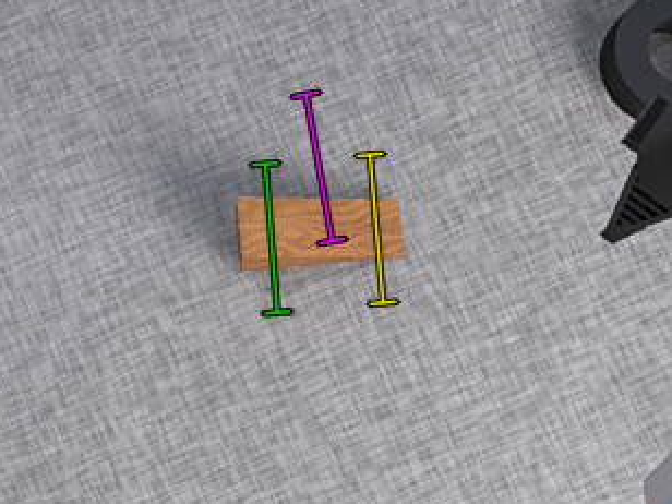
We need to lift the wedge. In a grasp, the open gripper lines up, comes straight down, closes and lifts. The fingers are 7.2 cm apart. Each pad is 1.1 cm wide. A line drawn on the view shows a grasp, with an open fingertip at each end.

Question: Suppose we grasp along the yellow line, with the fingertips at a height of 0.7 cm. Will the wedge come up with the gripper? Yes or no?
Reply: Yes
